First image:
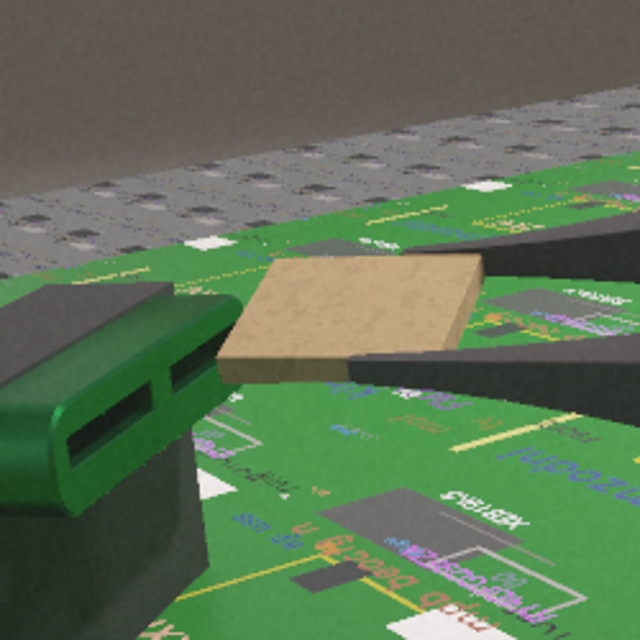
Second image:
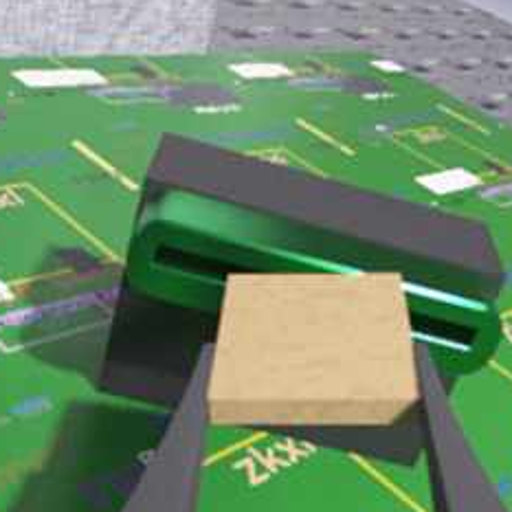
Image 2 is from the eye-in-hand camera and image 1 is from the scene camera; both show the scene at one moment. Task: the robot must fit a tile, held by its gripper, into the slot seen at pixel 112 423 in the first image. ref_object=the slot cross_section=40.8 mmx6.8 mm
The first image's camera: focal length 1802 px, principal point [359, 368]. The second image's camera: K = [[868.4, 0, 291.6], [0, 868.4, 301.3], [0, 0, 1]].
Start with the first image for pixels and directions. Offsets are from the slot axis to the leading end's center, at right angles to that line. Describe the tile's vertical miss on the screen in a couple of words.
Too far up
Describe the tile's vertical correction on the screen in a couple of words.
Move it down
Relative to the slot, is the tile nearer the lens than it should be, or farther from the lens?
Farther
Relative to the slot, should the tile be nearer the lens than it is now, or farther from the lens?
Nearer
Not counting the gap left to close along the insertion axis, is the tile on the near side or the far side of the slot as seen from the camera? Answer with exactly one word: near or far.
far
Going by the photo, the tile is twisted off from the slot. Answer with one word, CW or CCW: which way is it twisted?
CCW
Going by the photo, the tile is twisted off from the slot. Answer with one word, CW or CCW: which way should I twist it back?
CW
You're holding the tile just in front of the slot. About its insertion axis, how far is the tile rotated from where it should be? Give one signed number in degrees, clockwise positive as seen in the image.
-17°
